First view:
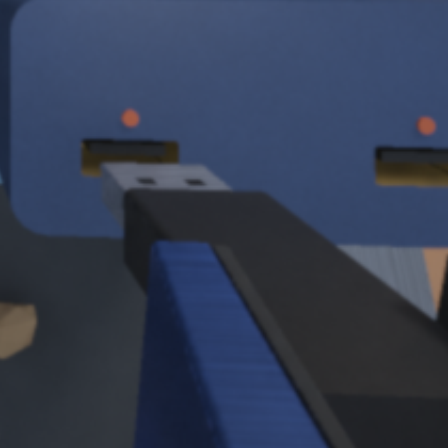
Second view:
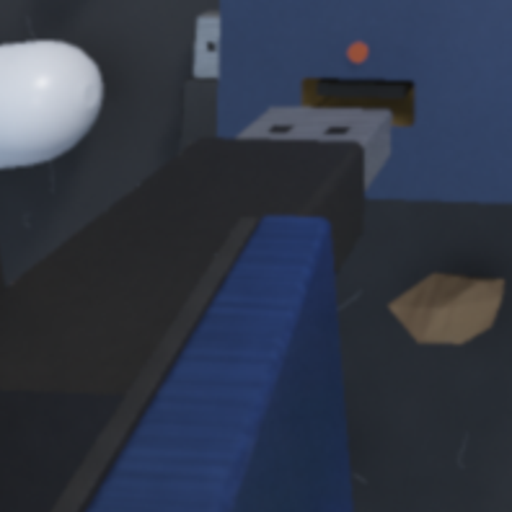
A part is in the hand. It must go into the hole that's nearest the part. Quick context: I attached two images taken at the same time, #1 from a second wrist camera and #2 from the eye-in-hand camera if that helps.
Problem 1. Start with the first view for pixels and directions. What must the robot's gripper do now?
It's lined up and straight, so slide it straight in.
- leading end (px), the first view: (151, 182)
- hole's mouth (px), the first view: (130, 158)
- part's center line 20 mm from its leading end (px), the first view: (232, 266)
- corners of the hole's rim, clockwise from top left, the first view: (81, 138), (178, 140), (179, 179), (81, 176)
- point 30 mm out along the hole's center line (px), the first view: (240, 277)
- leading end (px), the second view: (330, 130)
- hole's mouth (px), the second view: (357, 101)
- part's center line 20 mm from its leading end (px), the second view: (236, 232)
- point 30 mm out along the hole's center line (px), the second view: (219, 245)
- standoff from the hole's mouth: 8 mm
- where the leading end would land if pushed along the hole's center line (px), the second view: (357, 102)
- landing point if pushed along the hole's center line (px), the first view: (130, 159)

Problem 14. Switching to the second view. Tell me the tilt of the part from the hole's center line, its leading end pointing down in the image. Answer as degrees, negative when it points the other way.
0.0
